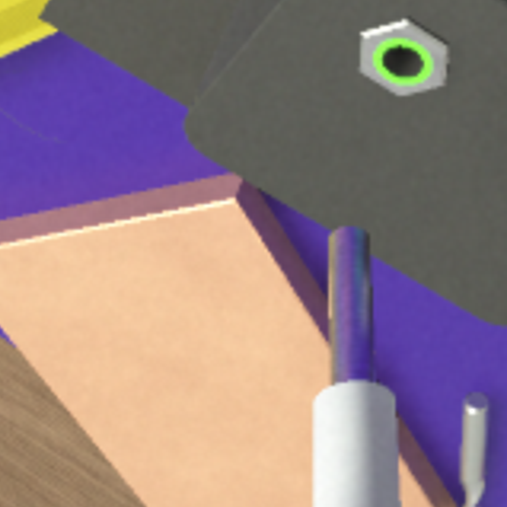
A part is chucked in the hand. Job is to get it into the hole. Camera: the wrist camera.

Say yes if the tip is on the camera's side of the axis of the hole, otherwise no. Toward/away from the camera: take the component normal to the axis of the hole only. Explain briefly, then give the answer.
Tip at x=348, y=234, hole at x=402, y=61
Gap along the axis ≈ 25.1 mm
Pushed straight in, it lands at x=398, y=66
Its miss has a component of 5.8 px away from the camera
Scale that way ≈ 6.97 px/mm
Offset = 5.8 / 6.97 = 0.8 mm
=> no
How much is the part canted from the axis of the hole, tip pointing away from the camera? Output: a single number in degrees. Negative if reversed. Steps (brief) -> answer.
If it were straight, the part would be seen about 48° from end-on
It's seen about 52° from end-on
Its back end leans 52 - 48 = 4° away from the camera, so its tip points towards the camera
=> -4
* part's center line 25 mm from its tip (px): x=357, y=479
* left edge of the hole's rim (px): x=382, y=55
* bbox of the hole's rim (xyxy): [381, 45, 424, 78]
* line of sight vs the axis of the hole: 41 degrees
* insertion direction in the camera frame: [0.14, -0.59, 0.80]
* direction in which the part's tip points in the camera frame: [-0.09, -0.68, 0.73]
